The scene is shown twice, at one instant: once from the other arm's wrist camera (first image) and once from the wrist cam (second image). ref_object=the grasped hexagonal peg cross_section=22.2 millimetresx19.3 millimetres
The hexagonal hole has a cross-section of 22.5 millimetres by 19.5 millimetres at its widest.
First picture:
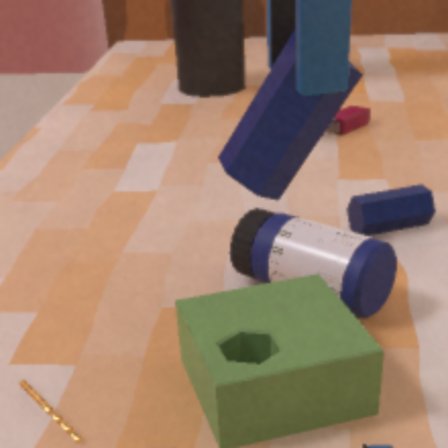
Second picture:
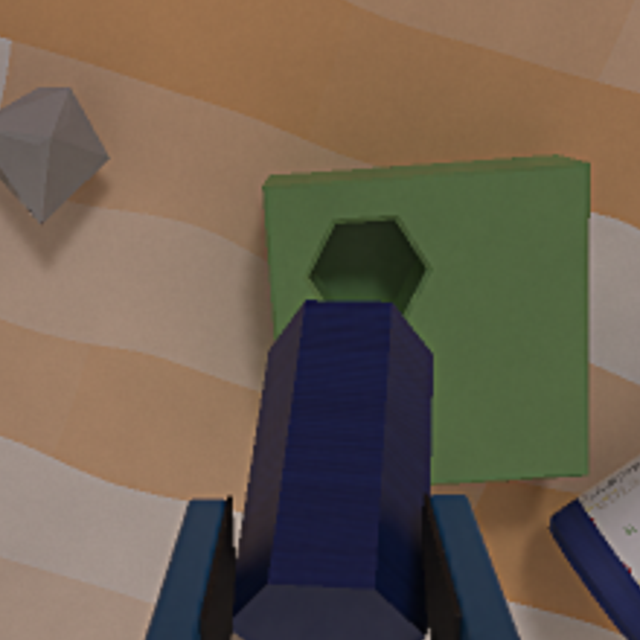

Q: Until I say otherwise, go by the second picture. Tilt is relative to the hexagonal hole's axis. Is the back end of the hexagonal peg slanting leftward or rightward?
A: It slants leftward.
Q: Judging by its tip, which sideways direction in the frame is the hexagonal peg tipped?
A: Right
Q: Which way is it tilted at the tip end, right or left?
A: right
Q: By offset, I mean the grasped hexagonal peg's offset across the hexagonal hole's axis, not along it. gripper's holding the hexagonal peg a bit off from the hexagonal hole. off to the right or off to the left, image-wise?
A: to the left
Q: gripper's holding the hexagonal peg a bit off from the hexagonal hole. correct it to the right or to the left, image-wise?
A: to the right
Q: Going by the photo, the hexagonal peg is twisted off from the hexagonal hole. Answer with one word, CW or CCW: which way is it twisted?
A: CW
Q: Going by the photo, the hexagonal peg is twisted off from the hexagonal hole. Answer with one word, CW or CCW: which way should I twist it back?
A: CCW
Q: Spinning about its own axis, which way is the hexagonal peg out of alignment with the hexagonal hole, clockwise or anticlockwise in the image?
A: It's out clockwise.
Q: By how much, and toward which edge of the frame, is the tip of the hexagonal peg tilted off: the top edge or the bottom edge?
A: 34.1° toward the top edge
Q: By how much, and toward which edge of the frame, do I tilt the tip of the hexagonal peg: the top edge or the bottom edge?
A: 34.1° toward the bottom edge
